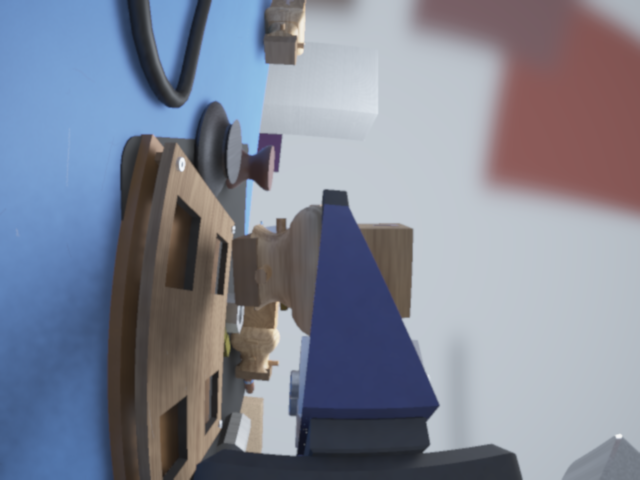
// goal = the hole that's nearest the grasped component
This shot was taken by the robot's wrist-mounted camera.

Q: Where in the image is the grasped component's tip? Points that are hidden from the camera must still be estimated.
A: [242, 266]
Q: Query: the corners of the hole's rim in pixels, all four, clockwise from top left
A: [216, 232], [228, 243], [223, 295], [210, 293]
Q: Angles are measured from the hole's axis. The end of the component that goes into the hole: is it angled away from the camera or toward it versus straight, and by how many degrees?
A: Away from the camera, 8°
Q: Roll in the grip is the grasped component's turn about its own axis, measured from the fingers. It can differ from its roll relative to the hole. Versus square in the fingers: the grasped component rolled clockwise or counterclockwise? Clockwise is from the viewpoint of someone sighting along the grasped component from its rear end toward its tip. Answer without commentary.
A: Clockwise
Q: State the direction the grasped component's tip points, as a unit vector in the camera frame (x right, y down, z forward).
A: [-1.00, 0.00, 0.07]
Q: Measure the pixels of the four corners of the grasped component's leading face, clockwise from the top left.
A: [231, 240], [249, 233], [251, 288], [235, 303]
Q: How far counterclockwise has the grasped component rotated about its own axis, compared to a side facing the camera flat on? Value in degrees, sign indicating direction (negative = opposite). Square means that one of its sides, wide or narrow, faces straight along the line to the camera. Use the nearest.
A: 11
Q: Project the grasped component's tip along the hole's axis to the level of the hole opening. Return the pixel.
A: [212, 263]
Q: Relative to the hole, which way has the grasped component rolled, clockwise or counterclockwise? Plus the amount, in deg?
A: Counterclockwise, 18°
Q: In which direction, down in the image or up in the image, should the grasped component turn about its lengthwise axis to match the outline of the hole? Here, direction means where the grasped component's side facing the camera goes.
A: Up
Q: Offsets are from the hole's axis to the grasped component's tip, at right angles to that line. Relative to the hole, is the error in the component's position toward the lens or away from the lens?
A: Toward the lens
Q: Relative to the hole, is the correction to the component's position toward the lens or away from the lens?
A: Away from the lens
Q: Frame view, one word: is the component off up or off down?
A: up
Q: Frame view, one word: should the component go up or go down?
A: down
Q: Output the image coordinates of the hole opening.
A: [220, 266]
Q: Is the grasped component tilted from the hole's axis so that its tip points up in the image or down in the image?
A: Down
